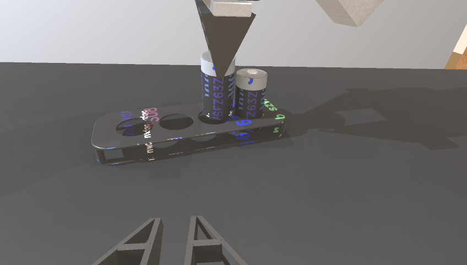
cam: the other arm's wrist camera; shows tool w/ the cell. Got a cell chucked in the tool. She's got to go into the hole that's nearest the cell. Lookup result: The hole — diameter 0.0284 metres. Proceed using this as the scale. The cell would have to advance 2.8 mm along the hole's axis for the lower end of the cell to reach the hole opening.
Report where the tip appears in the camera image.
[217, 111]
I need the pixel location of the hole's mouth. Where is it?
[214, 116]
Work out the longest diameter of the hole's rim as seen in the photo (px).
33
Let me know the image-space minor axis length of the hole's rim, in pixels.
15
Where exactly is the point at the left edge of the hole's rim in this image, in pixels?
[197, 116]
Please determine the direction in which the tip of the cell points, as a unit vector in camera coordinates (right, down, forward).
[-0.05, 0.77, 0.64]
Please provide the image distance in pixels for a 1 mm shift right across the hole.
1.2
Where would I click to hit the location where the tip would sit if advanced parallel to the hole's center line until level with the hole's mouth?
[217, 114]
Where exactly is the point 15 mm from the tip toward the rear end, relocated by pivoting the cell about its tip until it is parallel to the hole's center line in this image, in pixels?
[217, 95]
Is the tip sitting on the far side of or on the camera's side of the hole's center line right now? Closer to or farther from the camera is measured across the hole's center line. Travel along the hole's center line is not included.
far side
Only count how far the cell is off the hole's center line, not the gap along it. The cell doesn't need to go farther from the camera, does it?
No, it doesn't.
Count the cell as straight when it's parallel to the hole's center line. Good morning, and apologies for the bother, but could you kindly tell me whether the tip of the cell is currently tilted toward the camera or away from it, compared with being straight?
Away
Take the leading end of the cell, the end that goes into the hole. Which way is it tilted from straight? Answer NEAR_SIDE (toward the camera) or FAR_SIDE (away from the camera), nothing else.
FAR_SIDE
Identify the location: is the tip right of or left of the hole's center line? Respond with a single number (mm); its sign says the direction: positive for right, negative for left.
3
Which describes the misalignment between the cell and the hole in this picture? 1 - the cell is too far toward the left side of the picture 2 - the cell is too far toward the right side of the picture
2
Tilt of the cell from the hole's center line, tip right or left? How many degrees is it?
0°
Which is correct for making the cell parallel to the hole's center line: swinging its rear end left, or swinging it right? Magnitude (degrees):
0°
